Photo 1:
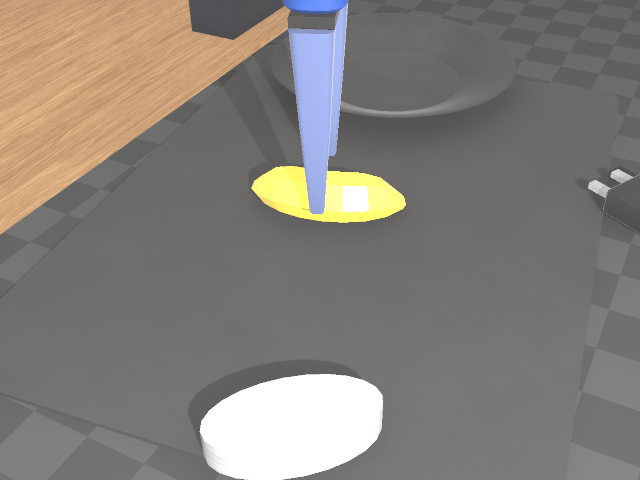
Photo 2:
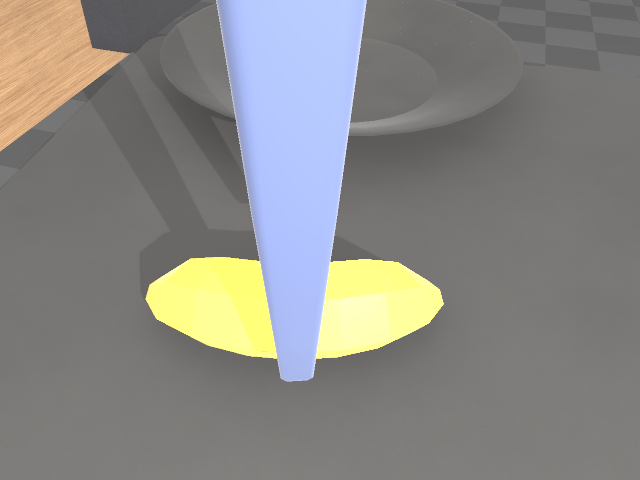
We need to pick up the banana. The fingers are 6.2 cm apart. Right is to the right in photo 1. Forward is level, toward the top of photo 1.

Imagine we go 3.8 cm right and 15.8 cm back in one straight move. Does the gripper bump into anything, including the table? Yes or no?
Yes
